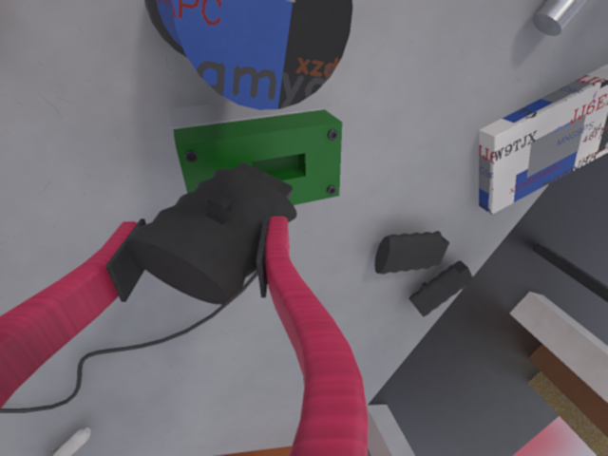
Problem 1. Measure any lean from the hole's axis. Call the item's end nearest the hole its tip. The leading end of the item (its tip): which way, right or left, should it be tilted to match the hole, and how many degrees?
Left, 41°
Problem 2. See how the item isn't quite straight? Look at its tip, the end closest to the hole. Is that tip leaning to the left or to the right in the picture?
Right
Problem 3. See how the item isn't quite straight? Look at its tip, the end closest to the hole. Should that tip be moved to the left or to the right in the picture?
Left
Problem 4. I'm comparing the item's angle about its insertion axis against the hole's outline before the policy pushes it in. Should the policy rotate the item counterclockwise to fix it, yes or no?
Yes.
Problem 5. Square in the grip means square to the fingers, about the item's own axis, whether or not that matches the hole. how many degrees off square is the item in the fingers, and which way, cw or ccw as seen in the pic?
20° cw
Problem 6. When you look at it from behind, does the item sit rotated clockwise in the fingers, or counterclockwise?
clockwise
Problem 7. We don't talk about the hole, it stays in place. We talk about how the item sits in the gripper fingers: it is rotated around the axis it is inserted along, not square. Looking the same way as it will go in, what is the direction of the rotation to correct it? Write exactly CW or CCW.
CCW
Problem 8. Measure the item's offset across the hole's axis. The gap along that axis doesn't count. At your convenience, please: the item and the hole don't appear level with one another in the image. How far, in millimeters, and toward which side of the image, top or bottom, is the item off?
Toward the bottom, 1.1 mm
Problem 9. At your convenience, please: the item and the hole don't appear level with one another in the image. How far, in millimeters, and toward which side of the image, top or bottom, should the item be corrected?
Toward the top, 1.1 mm
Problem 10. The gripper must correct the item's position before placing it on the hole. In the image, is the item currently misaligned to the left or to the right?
To the left
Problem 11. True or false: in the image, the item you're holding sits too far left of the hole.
True
